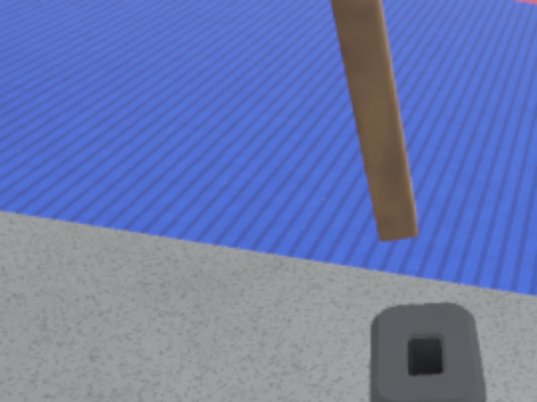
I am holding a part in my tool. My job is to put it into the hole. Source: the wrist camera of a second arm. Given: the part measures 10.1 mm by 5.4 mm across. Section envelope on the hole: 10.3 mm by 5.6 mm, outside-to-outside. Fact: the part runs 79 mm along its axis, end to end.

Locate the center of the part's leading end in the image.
(398, 225)
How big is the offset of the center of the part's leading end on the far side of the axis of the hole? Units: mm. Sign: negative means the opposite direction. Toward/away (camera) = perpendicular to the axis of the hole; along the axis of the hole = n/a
0.5
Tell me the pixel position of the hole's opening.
(424, 353)
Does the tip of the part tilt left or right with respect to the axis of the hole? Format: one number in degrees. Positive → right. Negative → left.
5.3
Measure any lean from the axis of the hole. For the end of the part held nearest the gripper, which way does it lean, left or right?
left
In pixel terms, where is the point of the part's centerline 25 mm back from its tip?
(360, 19)
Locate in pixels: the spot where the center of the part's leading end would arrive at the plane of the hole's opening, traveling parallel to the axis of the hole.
(409, 352)
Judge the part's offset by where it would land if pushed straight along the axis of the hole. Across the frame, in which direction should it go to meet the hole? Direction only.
right
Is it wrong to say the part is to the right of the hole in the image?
Yes
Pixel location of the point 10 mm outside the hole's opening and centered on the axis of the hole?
(420, 298)
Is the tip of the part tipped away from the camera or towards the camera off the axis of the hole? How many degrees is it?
Towards, 3.6°
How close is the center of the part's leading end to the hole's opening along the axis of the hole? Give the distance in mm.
21.4 mm
